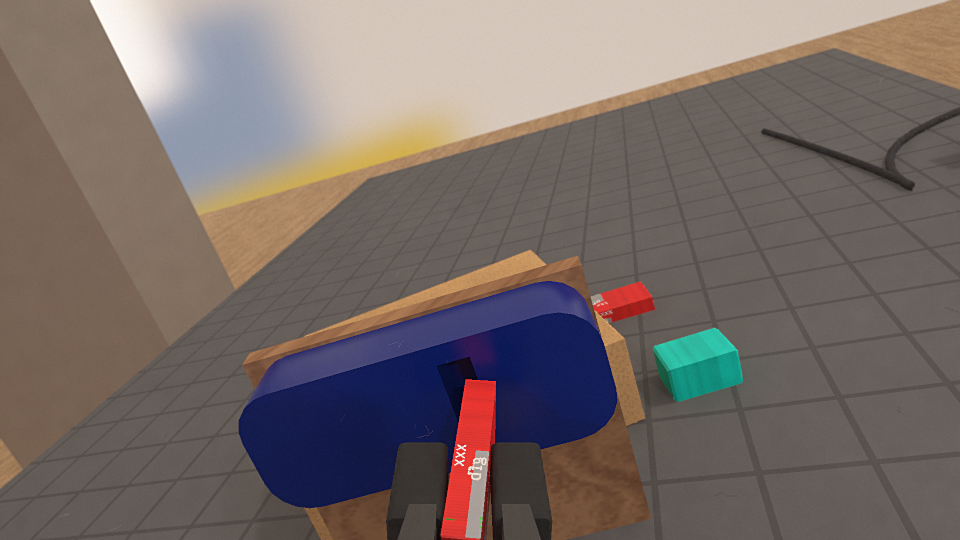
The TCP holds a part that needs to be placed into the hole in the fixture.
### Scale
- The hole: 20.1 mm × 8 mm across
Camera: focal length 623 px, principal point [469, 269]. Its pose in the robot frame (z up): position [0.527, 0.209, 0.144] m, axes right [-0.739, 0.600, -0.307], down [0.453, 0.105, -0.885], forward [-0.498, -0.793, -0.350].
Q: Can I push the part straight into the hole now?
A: No. Swing the part's rear end 6° to the right and 10° toward the viewer, pivoting on its leading end. Twist it 18° anticlockwise, as seen from its rear end. Move the part 3.3 mm to the left and 2.4 mm toward the viewer. Then push it straight in.
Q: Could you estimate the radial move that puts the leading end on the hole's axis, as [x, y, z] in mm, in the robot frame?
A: [1.9, -1.5, 3.3]
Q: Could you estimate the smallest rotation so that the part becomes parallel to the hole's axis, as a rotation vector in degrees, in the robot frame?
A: [6, -5, 9]
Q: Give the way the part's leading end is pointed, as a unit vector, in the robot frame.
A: [-0.73, -0.67, 0.13]
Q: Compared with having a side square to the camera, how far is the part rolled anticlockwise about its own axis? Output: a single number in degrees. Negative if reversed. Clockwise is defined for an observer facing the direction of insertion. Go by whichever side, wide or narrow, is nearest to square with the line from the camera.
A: 5
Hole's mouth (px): [466, 397]
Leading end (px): [480, 410]
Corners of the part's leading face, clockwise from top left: [465, 378], [496, 380], [495, 440], [466, 438]
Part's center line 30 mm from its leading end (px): [467, 522]
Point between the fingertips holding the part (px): [469, 461]
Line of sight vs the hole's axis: 33°
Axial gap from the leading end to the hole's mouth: 2.0 mm
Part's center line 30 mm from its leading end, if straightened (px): [483, 503]
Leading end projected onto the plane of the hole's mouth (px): [480, 405]
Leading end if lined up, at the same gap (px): [466, 402]
